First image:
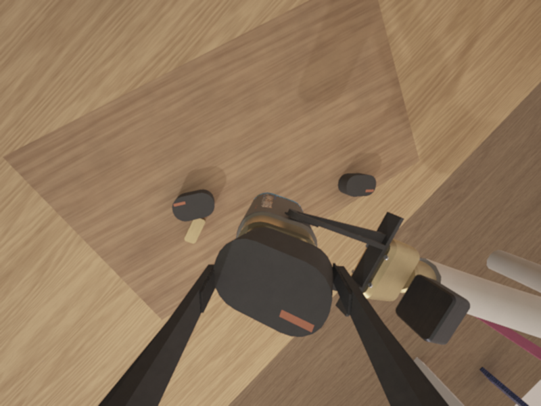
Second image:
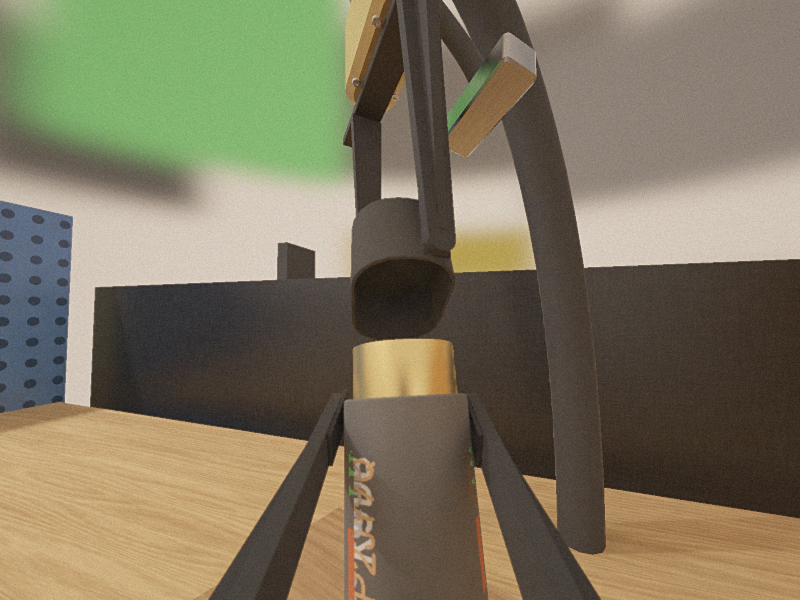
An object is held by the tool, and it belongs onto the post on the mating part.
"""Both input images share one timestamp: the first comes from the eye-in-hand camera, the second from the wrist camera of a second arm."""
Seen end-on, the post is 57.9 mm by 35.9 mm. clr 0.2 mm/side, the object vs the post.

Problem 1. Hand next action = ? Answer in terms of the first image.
Tilt the object's back end 15 deg right and 6 deg away from the camera, pivoting on its leading end. Turn it 2 deg clockwise, as seen from its back end. Shift the object 3.5 mm left and 0.8 mm toward the camera. Then push it straight on.
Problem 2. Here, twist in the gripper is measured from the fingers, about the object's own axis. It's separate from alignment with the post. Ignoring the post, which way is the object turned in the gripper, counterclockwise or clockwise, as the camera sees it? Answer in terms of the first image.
It's turned clockwise in the gripper.
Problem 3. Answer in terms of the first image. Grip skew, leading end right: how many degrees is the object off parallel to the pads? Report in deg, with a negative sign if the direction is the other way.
15
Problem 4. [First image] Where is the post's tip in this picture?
(276, 251)
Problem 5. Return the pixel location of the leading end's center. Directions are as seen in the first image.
(282, 265)
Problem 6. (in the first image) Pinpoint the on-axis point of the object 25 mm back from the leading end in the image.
(270, 283)
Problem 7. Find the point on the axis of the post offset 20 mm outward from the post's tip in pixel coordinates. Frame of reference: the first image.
(276, 265)
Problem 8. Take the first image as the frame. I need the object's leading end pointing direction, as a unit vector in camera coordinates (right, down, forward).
[0.28, -0.10, 0.96]
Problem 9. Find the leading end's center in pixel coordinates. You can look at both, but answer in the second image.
(399, 306)
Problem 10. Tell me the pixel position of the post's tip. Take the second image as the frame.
(399, 352)
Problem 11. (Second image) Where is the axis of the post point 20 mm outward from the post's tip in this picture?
(397, 305)
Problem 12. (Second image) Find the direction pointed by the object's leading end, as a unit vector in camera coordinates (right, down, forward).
[0.08, 0.83, -0.55]
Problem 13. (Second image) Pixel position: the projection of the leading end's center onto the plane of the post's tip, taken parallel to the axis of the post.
(402, 351)
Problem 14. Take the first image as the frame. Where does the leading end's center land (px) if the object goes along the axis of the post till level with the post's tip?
(281, 252)
